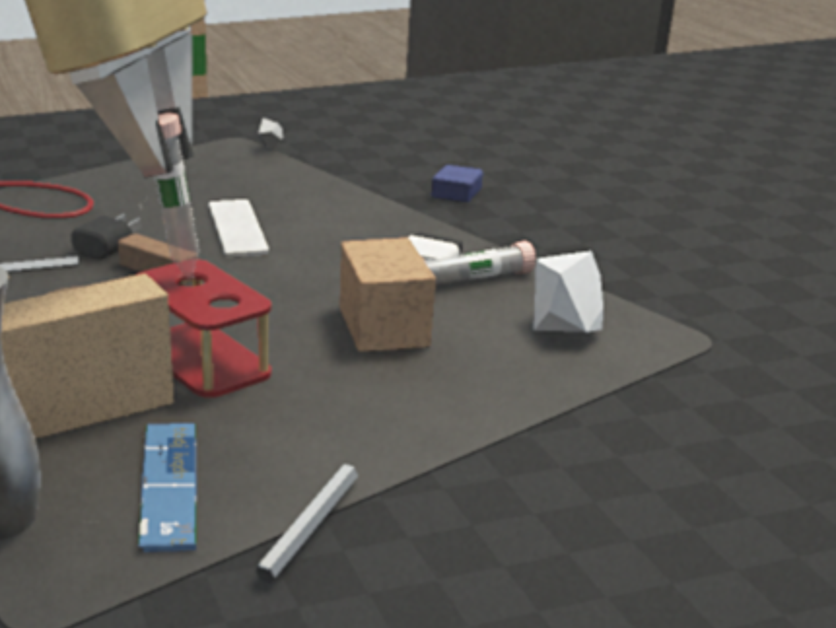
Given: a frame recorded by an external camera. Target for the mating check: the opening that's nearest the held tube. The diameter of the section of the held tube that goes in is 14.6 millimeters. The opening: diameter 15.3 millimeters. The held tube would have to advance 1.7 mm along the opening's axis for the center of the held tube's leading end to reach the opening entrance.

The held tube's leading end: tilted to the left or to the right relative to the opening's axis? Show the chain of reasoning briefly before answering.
Leading end at x=189, y=277
50 mm back along its center line: x=171, y=182
If it were straight, that would be at x=185, y=182
The difference has a component of 14.3 px to the left
At about 2.07 px/mm, that's 14.3 / 2.07 = 6.9 mm
Its back end leans asin(6.9 / 50) = 8° that way, so its leading end points to the right
=> right
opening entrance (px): x=191, y=279
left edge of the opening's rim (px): x=176, y=279
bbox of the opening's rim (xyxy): [176, 273, 206, 285]
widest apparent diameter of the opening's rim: 30 px
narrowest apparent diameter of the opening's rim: 12 px
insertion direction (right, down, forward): [0.02, 0.87, 0.50]
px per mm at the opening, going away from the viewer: 0.8
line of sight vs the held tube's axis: 68°
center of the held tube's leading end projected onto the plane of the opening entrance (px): x=189, y=280
